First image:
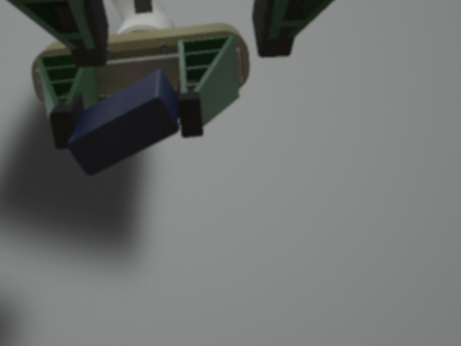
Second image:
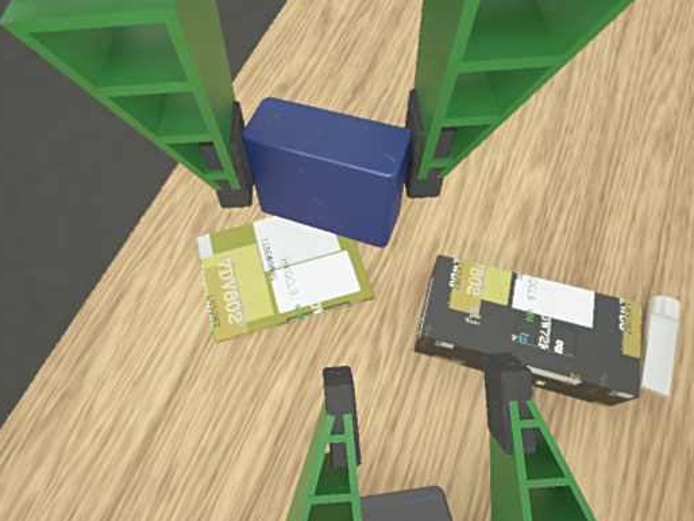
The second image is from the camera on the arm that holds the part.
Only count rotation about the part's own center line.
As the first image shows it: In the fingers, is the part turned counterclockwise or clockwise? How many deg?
23.0° counterclockwise

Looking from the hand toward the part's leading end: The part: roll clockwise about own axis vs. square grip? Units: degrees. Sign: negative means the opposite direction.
23.0

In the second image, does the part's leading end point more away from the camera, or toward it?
Away

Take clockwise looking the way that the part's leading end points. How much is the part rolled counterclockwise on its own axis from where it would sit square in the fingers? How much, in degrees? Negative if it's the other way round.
-23.0

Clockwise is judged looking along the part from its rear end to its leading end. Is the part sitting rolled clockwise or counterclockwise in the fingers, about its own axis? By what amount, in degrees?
23.0° clockwise
